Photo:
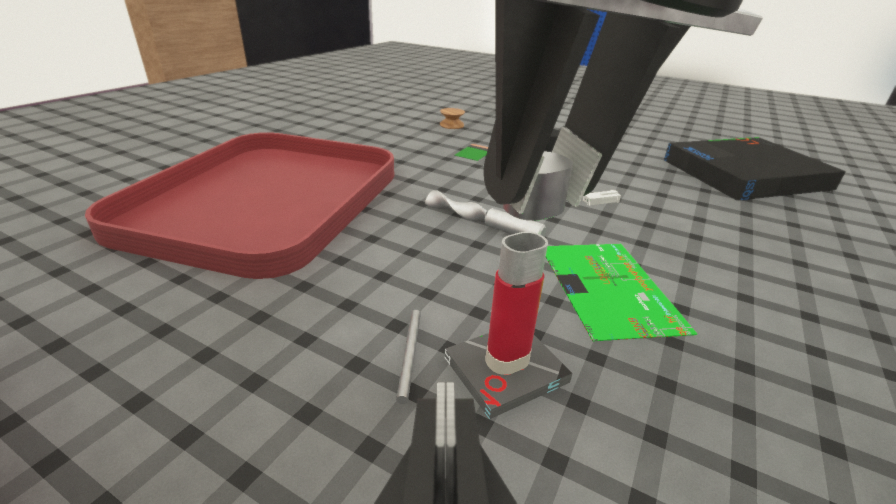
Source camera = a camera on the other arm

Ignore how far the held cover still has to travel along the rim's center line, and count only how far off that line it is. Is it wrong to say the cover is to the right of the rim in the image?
No
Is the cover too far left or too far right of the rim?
right
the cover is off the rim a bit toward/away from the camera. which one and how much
away, 1 mm
